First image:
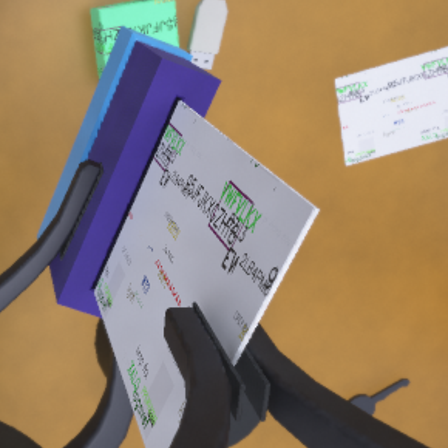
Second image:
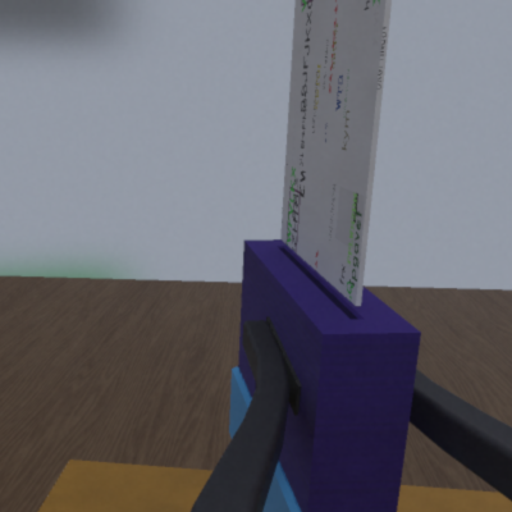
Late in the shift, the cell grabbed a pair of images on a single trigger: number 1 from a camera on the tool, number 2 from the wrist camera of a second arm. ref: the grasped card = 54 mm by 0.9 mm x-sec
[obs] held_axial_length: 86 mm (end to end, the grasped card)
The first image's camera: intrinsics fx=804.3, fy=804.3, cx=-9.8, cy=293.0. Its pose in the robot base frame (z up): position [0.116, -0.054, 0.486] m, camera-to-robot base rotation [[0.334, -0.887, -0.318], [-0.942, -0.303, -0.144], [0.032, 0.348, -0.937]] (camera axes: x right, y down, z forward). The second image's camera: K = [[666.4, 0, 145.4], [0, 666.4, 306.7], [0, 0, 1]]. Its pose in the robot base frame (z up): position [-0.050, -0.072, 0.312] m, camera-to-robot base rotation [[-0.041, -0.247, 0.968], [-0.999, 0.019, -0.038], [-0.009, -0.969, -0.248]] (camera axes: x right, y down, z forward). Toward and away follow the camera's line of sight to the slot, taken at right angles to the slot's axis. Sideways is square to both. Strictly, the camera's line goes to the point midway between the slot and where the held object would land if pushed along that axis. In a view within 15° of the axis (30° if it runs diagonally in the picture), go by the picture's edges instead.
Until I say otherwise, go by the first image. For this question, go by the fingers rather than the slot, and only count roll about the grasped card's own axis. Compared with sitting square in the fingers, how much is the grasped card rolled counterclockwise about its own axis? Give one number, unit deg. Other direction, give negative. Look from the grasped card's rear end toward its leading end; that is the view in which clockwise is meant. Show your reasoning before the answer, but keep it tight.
Across its leading end, its midline runs from (97, 288) to (178, 106)
Square in the fingers, that would run from (131, 292) to (141, 100)
So it's rolled about 21° clockwise
Answer: -21
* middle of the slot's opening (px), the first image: (134, 198)
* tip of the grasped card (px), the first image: (135, 201)
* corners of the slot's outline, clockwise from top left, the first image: (175, 99), (181, 101), (97, 288), (92, 286)
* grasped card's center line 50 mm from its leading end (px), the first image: (181, 276)
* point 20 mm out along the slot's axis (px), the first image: (149, 224)
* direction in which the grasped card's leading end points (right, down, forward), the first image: [-0.02, -0.40, 0.92]
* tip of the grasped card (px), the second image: (313, 267)
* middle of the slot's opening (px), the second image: (311, 275)
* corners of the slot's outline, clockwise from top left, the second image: (278, 246), (285, 246), (359, 316), (350, 317)
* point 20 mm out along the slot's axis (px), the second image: (319, 178)
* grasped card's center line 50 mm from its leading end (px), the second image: (333, 3)
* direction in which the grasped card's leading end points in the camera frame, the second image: [0.00, 0.95, 0.31]
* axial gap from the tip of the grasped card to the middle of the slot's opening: 1.8 mm
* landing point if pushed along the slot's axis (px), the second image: (312, 275)
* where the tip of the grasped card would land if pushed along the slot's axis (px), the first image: (134, 199)
